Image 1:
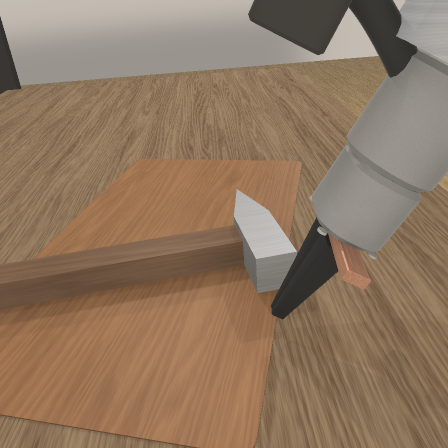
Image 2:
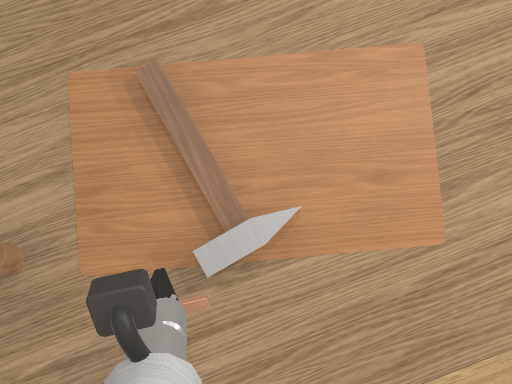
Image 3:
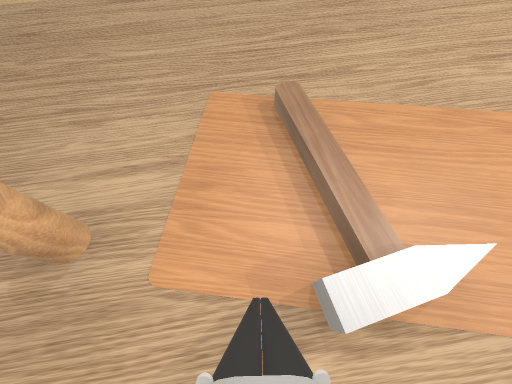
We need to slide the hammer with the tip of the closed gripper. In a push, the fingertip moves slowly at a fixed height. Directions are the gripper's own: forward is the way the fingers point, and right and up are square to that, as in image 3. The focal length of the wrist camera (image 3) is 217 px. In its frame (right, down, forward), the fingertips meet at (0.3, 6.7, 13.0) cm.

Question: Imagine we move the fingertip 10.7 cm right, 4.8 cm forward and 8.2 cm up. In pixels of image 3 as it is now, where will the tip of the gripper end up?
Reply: (390, 166)

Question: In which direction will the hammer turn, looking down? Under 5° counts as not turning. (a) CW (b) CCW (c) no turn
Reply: a

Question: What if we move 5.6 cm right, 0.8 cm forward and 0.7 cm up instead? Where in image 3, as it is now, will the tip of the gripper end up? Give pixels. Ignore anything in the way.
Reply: (348, 283)
